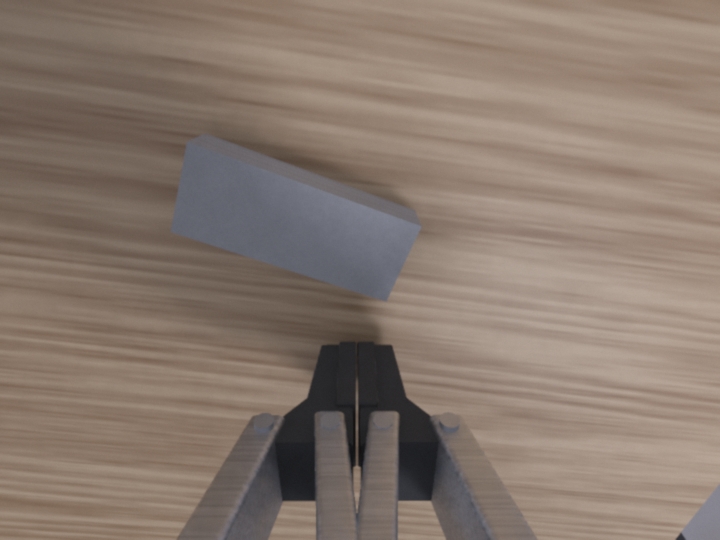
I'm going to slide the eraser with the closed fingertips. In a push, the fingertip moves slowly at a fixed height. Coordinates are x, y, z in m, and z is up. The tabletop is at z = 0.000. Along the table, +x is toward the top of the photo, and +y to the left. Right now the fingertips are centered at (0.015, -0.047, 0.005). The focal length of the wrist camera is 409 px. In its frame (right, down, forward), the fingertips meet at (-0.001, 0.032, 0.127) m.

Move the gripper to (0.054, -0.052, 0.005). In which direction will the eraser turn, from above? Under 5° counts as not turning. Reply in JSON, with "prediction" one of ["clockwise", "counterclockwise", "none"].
{"prediction": "counterclockwise"}

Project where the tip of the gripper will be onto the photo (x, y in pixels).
(373, 255)

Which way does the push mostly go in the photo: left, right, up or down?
up

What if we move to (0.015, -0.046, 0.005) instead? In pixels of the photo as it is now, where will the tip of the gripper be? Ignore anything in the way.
(353, 371)

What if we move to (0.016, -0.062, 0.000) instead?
(402, 357)
